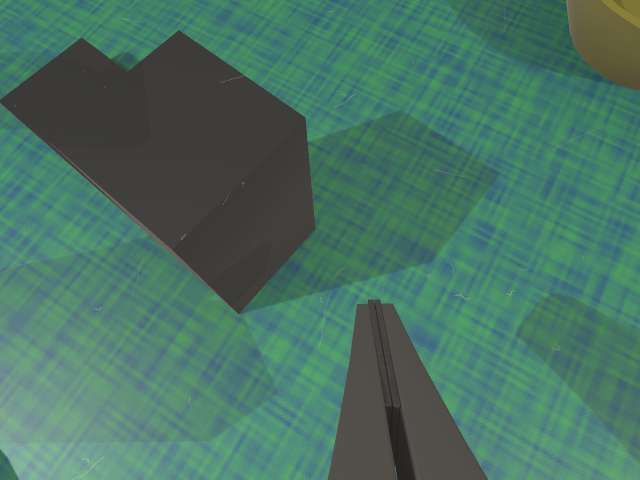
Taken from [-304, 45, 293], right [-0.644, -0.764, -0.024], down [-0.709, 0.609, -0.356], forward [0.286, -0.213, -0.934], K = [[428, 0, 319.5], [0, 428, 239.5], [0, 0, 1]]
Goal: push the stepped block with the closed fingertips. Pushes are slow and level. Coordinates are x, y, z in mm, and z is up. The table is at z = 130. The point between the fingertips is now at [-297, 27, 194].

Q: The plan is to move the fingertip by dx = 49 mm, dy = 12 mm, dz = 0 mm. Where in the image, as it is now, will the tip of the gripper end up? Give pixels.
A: [208, 208]

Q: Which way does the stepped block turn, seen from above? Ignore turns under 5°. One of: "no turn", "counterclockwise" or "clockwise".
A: no turn

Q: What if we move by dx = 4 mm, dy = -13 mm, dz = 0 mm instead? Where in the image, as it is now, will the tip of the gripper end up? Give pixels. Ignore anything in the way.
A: [402, 277]

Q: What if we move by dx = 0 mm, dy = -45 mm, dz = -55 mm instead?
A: [448, 273]

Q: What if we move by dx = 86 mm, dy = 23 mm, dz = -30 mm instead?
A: [144, 193]

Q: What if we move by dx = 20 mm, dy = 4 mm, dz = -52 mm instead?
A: [312, 316]
